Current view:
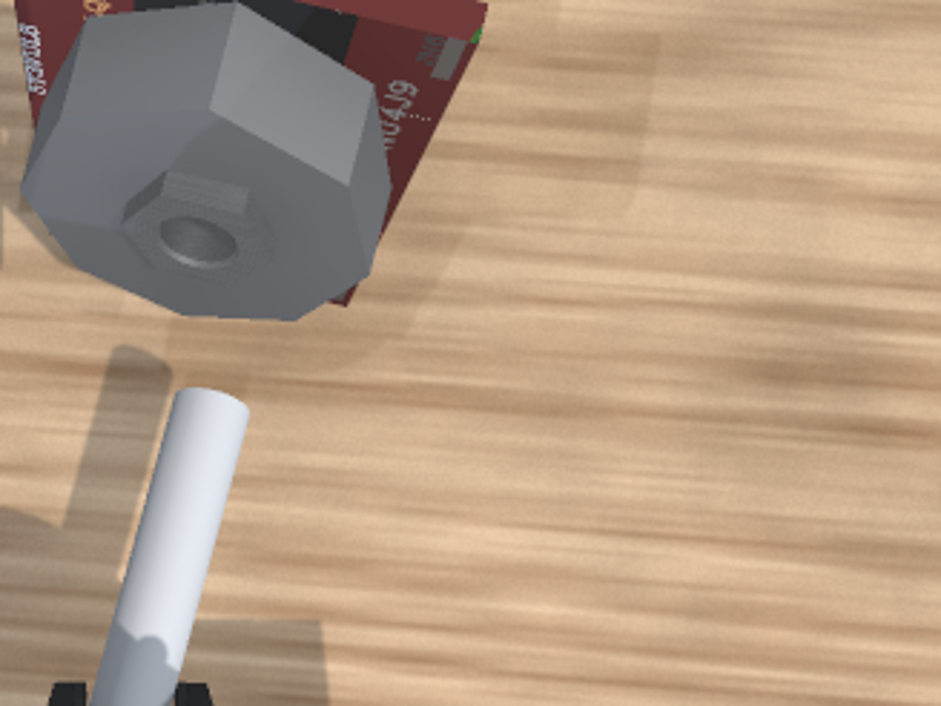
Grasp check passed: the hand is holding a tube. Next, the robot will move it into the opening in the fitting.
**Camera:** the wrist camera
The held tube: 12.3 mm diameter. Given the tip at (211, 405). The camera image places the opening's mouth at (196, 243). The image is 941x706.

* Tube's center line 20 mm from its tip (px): (178, 527)
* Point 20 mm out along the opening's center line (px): (165, 364)
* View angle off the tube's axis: 69°
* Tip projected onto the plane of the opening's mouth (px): (249, 257)
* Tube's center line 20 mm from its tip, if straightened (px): (180, 528)
